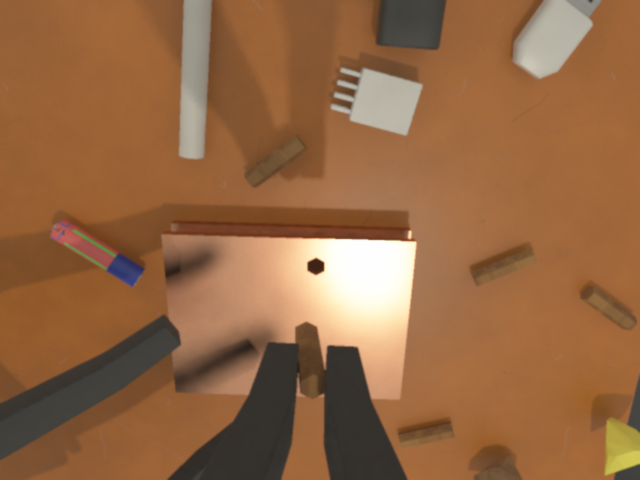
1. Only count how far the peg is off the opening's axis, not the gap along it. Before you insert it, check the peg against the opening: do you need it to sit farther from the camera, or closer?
Farther
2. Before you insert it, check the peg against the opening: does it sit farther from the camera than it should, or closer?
Closer
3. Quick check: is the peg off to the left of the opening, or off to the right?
It's off to the left.
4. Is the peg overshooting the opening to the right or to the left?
left
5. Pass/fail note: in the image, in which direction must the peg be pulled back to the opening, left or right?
Right
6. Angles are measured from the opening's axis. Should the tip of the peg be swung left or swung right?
It should be swung right.
